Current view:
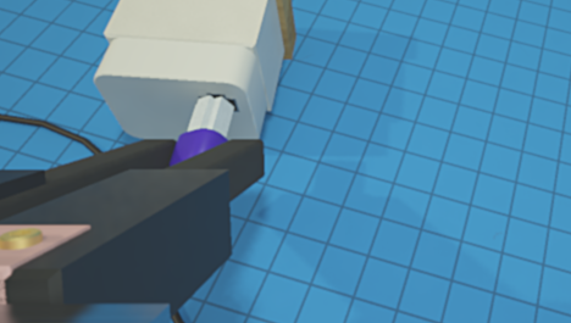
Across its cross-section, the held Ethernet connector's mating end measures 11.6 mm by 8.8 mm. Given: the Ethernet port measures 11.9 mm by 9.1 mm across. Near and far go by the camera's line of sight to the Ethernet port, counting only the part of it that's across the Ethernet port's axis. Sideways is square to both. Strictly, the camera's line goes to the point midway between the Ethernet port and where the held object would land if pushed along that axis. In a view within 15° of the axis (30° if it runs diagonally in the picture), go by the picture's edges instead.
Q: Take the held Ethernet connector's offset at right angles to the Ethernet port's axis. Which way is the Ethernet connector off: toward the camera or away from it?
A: Toward the camera, 3.2 mm.
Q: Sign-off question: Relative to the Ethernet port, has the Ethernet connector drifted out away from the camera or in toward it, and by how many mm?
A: In toward the camera, 3.2 mm
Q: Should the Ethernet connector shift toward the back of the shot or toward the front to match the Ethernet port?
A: Toward the back
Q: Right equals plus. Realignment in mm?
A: 1.2 mm
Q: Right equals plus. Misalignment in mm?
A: -1.2 mm
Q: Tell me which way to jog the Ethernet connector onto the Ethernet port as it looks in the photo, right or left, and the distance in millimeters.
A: Right, 1.2 millimeters
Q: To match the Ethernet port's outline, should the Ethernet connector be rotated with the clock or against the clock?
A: with
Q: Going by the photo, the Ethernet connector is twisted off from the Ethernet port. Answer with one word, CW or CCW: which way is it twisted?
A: CCW
